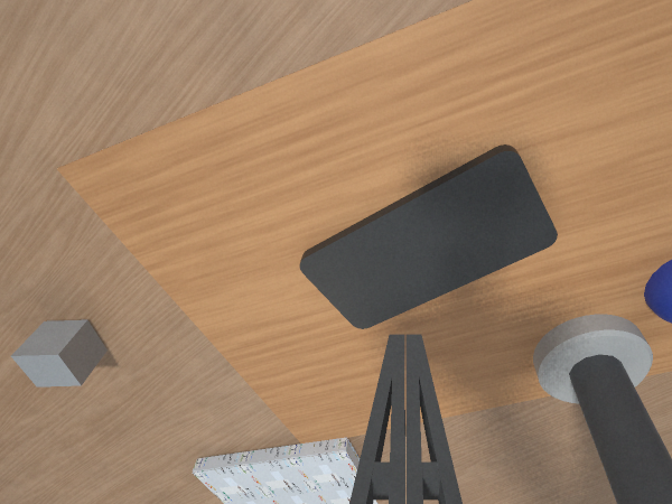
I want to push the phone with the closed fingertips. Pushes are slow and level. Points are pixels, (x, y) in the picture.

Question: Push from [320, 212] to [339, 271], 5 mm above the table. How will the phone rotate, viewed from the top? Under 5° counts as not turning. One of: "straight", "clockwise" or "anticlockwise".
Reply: anticlockwise
